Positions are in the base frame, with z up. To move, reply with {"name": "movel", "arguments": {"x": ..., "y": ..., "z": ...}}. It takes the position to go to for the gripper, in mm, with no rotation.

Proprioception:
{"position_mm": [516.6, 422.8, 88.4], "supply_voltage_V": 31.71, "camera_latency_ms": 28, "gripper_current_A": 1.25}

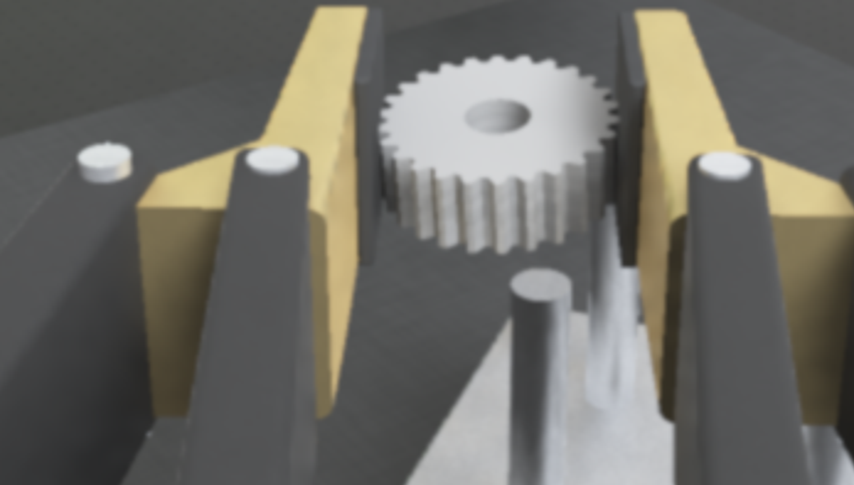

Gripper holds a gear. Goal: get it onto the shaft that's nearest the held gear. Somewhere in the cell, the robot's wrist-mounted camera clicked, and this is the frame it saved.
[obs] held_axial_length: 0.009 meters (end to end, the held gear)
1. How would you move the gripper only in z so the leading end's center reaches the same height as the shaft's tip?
{"name": "movel", "arguments": {"x": 516.6, "y": 422.8, "z": 72.2}}
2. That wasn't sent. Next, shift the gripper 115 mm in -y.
{"name": "movel", "arguments": {"x": 516.6, "y": 307.8, "z": 88.4}}
